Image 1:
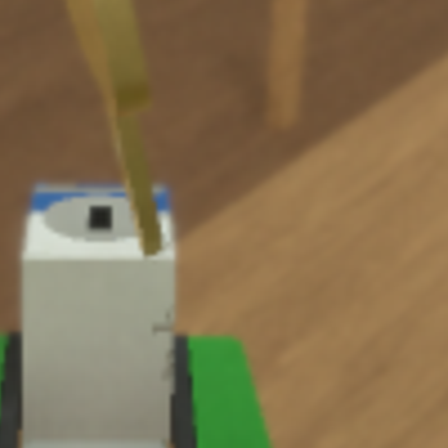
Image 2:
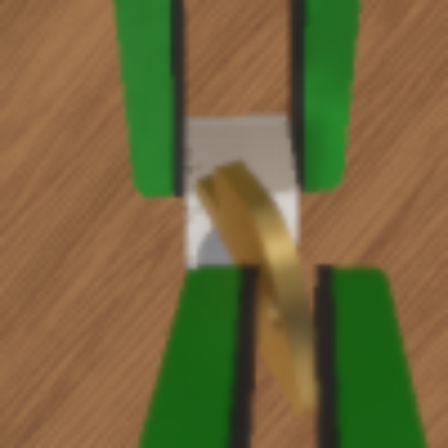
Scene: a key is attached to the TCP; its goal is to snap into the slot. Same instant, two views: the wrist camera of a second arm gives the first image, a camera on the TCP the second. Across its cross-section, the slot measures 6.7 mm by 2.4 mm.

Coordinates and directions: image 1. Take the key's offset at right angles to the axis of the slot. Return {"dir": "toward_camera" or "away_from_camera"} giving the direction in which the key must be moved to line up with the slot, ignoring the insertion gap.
{"dir": "away_from_camera"}

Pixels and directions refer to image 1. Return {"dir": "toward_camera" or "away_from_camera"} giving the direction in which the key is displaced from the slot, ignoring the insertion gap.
{"dir": "toward_camera"}

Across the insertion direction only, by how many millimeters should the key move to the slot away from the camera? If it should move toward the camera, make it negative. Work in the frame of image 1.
+11 mm

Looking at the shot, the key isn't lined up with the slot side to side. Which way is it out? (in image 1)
Right

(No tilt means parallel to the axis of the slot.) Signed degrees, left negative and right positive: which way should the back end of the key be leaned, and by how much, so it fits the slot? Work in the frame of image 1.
+12°

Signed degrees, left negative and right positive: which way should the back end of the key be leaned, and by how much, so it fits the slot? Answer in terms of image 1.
+12°

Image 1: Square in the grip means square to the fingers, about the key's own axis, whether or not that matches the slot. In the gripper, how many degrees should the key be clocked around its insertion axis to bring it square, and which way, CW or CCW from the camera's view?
14° CW

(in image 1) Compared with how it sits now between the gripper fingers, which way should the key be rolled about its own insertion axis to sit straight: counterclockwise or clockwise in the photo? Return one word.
clockwise

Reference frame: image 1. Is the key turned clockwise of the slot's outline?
No.

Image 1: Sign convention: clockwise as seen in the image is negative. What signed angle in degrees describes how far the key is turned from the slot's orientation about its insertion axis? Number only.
11

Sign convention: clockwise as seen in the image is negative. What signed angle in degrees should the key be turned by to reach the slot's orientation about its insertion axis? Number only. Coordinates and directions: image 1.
-11

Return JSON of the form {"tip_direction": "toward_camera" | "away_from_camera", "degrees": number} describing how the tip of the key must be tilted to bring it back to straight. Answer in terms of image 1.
{"tip_direction": "toward_camera", "degrees": 11}
